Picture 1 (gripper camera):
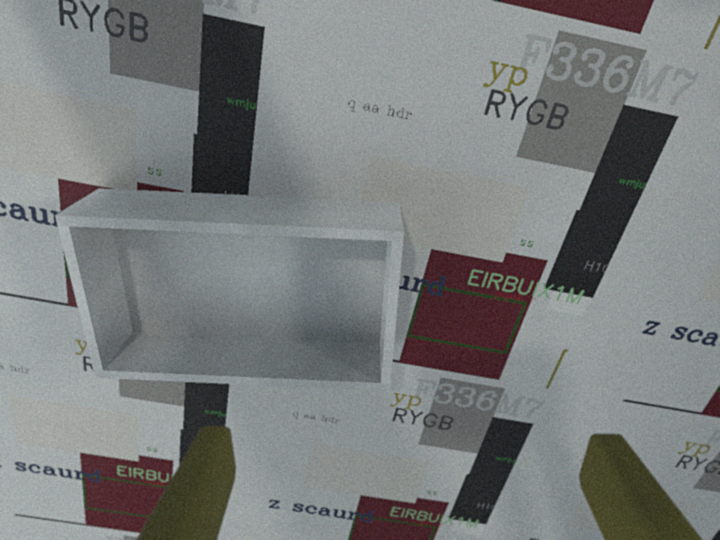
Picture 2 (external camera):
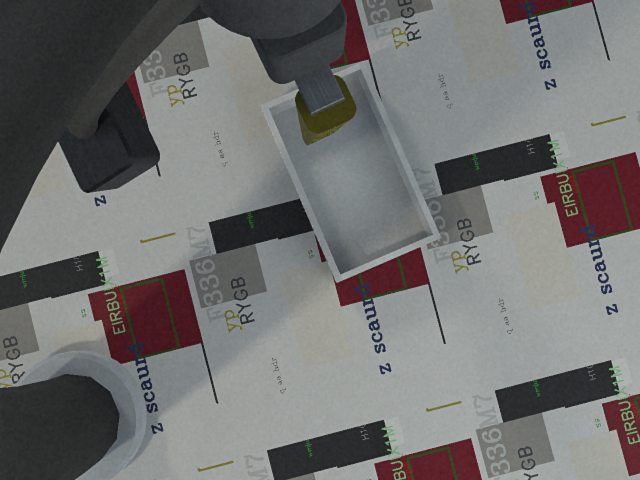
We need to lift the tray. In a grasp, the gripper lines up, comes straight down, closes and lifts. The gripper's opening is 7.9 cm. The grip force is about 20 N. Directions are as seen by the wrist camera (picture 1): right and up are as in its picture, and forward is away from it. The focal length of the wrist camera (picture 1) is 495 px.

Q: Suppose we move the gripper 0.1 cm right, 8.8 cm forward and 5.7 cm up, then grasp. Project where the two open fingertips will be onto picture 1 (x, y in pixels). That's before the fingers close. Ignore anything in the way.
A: (291, 230) and (487, 233)

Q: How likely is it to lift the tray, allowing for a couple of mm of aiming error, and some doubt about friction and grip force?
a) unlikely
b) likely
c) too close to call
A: a

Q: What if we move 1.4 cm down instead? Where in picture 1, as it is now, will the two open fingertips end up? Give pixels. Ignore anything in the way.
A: (233, 510) and (584, 518)

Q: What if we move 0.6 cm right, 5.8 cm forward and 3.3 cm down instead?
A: (294, 484) and (525, 488)

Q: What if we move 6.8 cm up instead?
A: (233, 152) and (584, 156)
